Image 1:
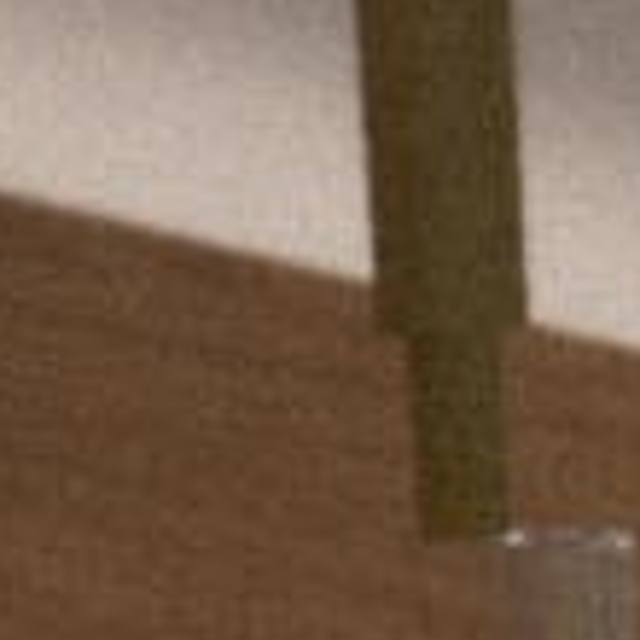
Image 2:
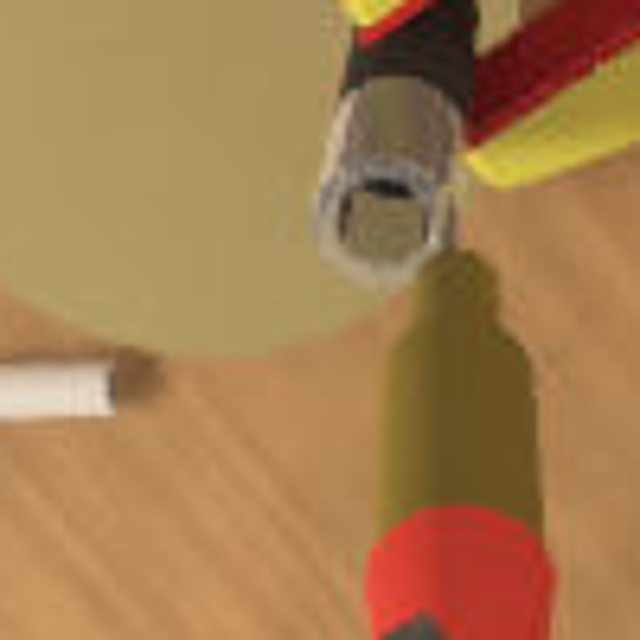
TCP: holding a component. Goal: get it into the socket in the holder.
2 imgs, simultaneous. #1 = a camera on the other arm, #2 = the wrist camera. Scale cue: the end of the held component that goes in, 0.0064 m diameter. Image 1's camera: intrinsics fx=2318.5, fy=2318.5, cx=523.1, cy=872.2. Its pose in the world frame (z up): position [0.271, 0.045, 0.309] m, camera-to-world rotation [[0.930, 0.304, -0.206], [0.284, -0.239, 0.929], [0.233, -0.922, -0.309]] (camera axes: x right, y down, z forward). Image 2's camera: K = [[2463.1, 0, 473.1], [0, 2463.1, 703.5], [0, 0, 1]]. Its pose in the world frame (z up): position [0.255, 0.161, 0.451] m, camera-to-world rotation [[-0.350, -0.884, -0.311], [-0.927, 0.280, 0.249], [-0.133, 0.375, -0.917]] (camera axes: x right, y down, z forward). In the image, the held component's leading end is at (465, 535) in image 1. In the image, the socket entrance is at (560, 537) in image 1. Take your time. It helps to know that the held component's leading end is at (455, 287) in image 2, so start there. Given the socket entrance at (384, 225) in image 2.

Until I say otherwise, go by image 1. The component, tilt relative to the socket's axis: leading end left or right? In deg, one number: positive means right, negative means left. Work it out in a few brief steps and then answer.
Leading end at (465, 535)
30 mm back along its center line: (438, 77)
If it were straight, that would be at (458, 77)
The difference has a component of 20.2 px left
At about 15.25 px/mm, that's 20.2 / 15.25 = 1.3 mm
Its tail end leans asin(1.3 / 30) = 2° that way, so its leading end points right
Answer: +2
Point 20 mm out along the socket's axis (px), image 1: (559, 239)
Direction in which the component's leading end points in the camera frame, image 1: [0.05, 0.96, 0.28]
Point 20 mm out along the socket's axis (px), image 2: (362, 360)
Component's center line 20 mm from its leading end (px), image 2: (457, 429)
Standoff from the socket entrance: 0.3 mm
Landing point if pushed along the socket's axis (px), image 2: (455, 285)
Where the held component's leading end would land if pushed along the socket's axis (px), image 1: (465, 540)
